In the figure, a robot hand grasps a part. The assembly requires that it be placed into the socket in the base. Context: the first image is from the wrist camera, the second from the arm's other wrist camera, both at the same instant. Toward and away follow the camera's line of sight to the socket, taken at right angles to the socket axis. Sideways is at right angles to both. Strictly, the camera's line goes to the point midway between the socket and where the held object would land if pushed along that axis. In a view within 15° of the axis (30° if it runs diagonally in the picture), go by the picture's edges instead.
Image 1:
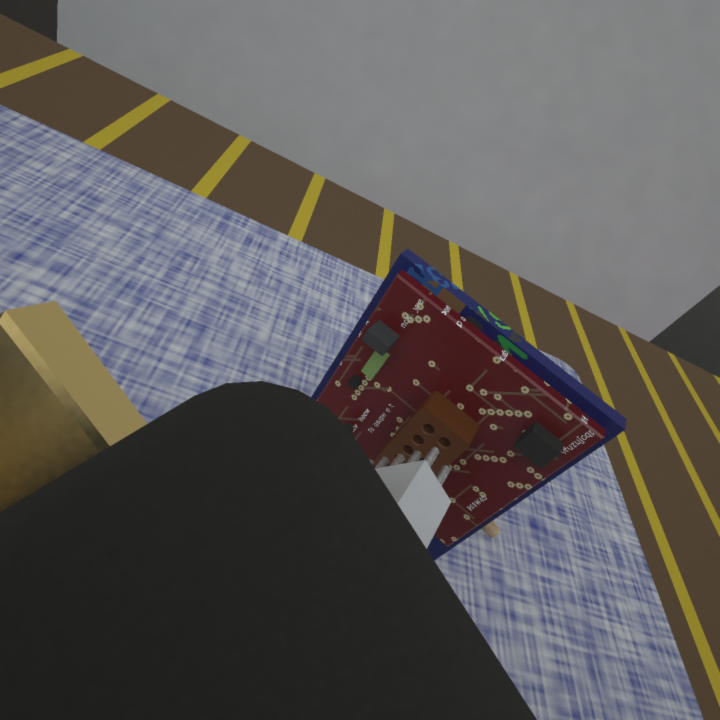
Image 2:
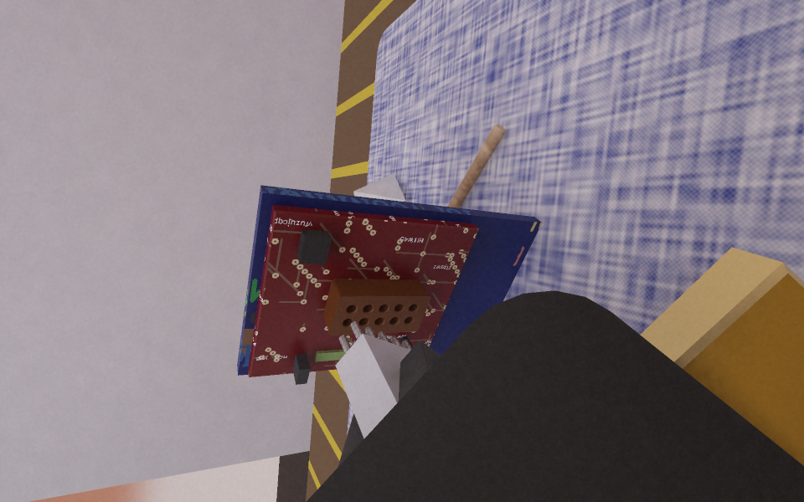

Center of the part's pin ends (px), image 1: [406, 465]
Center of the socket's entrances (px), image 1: [415, 456]
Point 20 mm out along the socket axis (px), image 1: [381, 509]
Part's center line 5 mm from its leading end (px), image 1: [397, 479]
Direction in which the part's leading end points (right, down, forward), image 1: [0.50, -0.47, 0.73]
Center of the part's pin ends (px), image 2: [375, 340]
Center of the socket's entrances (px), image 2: [381, 315]
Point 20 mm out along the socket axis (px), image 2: [406, 365]
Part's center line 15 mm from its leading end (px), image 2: [396, 381]
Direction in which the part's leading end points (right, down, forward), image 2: [-0.41, -0.54, 0.74]
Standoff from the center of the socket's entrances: 8.9 mm
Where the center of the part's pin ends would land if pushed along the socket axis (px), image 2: [365, 319]
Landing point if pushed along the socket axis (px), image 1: [420, 443]

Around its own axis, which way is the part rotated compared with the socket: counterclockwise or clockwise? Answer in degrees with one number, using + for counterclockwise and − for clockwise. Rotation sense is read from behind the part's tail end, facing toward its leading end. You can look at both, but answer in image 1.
-26

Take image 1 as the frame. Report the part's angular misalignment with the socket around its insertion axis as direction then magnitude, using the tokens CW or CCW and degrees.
CW 26

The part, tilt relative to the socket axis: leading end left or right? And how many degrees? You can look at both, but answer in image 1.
Right, 1°

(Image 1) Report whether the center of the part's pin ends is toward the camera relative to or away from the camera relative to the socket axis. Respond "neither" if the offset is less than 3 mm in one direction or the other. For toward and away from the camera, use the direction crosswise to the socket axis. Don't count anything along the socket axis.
Toward

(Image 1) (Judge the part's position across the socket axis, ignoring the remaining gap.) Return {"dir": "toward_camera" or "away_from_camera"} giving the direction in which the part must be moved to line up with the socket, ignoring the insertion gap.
{"dir": "away_from_camera"}
